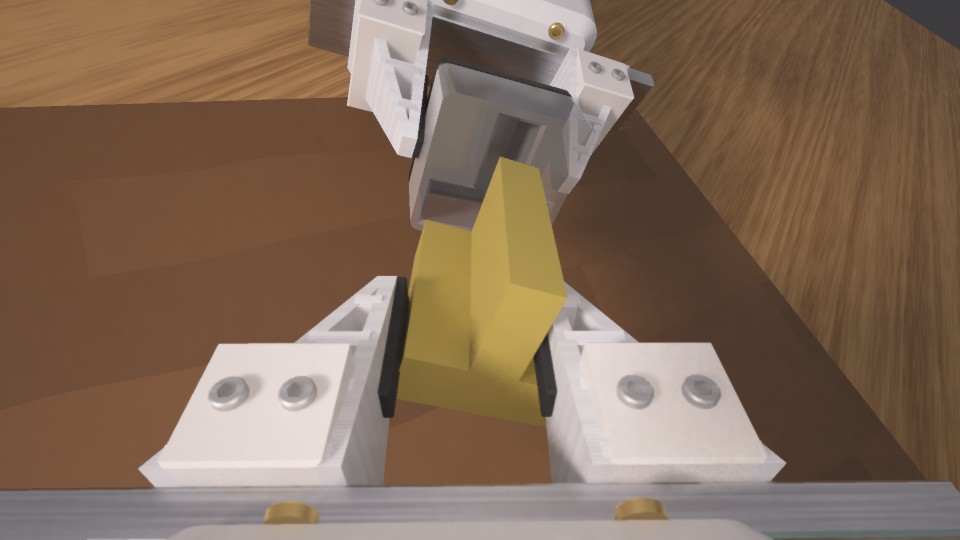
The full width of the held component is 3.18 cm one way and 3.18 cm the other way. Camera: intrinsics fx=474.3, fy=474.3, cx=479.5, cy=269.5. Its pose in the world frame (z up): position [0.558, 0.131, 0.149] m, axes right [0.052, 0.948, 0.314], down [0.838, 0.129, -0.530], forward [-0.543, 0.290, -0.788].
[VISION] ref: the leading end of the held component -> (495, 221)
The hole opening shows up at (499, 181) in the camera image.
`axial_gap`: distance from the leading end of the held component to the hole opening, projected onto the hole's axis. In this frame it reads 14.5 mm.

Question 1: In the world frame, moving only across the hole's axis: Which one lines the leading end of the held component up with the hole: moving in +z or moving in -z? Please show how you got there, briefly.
Move right ≈ 3.5 mm, along [-0.13, 0.86, 0.50]
Move away from the camera ≈ -0.7 mm, along [0.22, 0.52, -0.83]
z: 3.5 × 0.5 + -0.7 × -0.83 = 2.3 mm
Final answer: +z
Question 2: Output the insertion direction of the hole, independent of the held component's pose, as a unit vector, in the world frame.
[-0.97, 0.00, -0.26]
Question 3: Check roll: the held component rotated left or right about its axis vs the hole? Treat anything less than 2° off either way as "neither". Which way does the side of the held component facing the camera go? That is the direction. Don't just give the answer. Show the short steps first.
Across its leading end, its midline runs from (430, 203) to (557, 238)
Matched to the hole, that would run from (430, 204) to (557, 237)
So it's rolled about 1° right
Final answer: neither
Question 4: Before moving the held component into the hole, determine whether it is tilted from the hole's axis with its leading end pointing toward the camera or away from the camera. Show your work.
Leading end at (495, 221)
30 mm back along its center line: (500, 307)
If it were straight, that would be at (519, 315)
The difference has a component of 11.3 px toward the camera
At about 3.48 px/mm, that's 11.3 / 3.48 = 3.2 mm
Its rear end leans asin(3.2 / 30) = 6° that way, so its leading end points away from the camera
Final answer: Away
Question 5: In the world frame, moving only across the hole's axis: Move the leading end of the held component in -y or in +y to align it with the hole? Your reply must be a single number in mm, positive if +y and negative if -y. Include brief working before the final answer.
Move right ≈ 3.5 mm, along [-0.13, 0.86, 0.50]
Move away from the camera ≈ -0.7 mm, along [0.22, 0.52, -0.83]
y: 3.5 × 0.86 + -0.7 × 0.52 = 2.6 mm
Final answer: 2.6
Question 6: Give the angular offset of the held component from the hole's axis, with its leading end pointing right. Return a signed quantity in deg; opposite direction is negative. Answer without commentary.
6
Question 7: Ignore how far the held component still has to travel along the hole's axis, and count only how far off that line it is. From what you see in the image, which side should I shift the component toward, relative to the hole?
The right
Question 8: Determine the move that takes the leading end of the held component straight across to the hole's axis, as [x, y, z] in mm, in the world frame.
[-0.6, 2.6, 2.3]
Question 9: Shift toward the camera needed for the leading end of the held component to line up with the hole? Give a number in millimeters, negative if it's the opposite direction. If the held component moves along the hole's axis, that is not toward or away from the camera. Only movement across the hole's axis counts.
0.7
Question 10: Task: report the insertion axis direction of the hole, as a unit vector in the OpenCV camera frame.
[-0.13, -0.67, 0.73]
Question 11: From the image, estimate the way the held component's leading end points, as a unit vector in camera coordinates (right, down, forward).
[0.00, -0.62, 0.78]
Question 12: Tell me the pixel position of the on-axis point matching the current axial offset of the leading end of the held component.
(509, 215)
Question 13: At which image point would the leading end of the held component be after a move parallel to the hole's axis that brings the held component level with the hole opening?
(486, 187)
